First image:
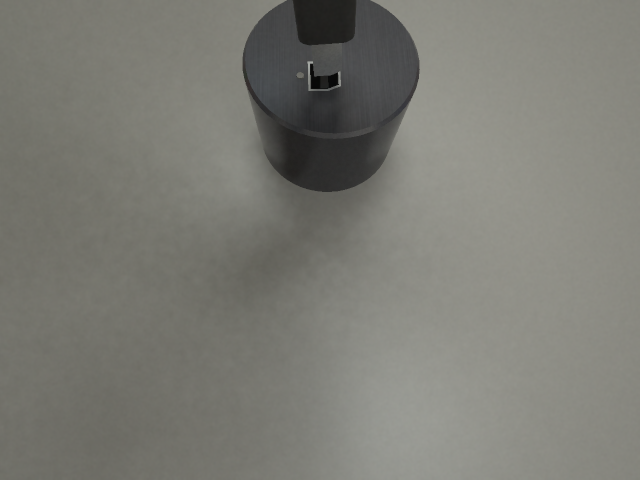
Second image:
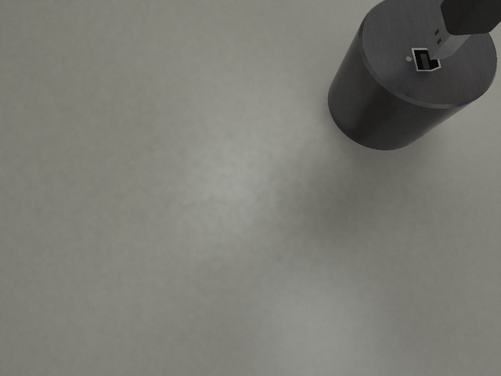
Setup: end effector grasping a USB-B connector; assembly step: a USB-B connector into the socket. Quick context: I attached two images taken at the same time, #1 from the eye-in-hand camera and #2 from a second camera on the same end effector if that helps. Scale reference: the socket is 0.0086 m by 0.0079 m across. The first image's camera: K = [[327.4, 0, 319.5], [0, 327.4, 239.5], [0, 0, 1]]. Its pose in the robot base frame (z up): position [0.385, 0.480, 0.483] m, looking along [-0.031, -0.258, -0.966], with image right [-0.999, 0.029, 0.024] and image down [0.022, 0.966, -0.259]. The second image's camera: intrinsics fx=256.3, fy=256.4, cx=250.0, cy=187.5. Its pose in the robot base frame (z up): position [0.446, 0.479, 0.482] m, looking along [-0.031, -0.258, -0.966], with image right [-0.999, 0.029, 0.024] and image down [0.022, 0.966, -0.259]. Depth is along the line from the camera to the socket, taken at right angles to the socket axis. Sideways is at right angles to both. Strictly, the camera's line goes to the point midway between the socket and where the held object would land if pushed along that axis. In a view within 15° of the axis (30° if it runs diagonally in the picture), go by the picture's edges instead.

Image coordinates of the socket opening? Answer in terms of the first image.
[324, 76]

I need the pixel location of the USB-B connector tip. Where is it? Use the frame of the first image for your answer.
[327, 63]

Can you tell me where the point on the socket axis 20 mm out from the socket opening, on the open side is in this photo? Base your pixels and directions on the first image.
[327, 9]

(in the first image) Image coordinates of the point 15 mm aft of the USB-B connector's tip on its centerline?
[325, 11]

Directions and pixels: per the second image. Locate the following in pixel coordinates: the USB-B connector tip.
[438, 49]

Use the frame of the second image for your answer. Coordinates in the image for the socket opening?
[426, 59]

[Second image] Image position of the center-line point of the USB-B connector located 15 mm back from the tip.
[472, 8]

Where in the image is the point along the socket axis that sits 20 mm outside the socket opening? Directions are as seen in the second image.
[475, 7]

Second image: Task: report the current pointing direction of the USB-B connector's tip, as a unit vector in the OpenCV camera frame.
[0.06, 0.25, 0.97]

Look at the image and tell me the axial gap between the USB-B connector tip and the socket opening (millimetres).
4.7 mm

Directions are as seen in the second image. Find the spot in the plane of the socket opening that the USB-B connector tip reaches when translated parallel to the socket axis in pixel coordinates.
[428, 60]

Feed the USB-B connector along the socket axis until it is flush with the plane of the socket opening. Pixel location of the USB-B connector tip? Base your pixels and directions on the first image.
[326, 76]

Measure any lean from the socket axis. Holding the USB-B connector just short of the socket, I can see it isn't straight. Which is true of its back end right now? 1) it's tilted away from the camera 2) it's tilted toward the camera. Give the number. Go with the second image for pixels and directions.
2

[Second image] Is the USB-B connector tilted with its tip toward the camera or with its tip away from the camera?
It's tilted 4° with its tip away from the camera.

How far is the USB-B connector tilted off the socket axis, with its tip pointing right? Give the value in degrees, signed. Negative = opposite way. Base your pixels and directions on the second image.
3

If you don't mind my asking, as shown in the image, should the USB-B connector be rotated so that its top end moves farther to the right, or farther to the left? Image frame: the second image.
Its top end should move 3° farther to the right.

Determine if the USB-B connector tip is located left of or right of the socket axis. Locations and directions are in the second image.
Right

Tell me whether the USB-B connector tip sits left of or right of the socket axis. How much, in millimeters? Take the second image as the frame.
Right, 0.6 mm
